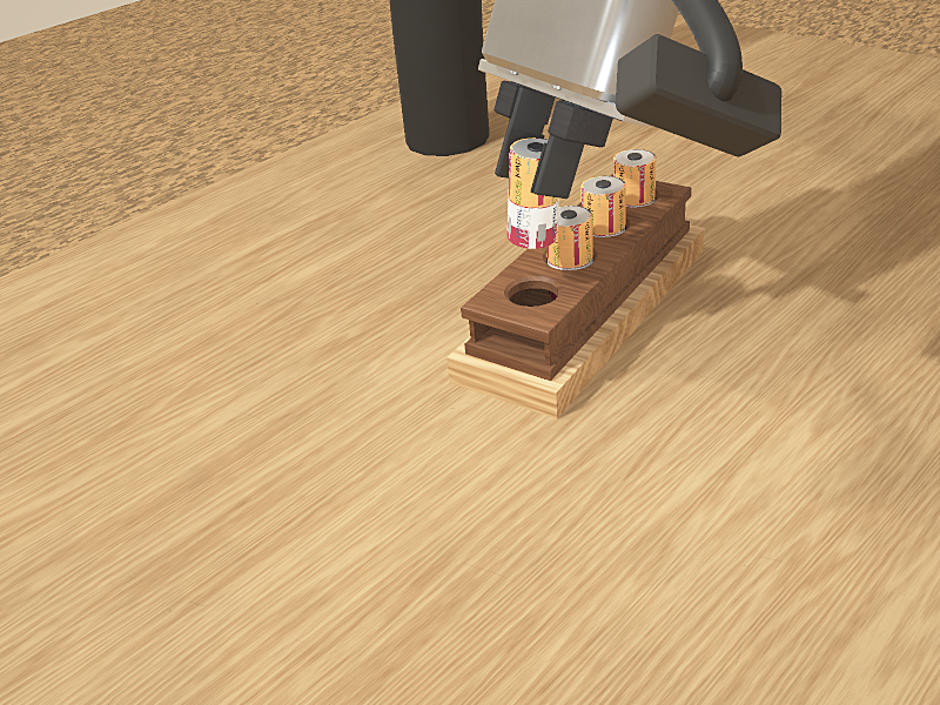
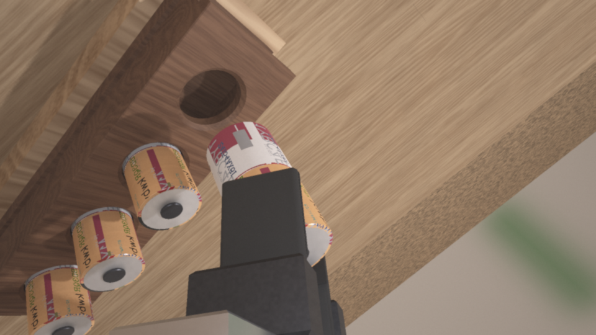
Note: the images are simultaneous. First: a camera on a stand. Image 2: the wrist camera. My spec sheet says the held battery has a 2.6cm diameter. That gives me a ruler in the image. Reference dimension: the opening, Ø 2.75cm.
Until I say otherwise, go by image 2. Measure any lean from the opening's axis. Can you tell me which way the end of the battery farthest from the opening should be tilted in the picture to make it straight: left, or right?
Right
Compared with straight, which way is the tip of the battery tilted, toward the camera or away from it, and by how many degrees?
Away from the camera, 4°
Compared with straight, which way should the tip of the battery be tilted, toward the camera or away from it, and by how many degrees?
Toward the camera, 4°
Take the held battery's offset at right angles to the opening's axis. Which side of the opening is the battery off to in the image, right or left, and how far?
Left, 1.1 mm
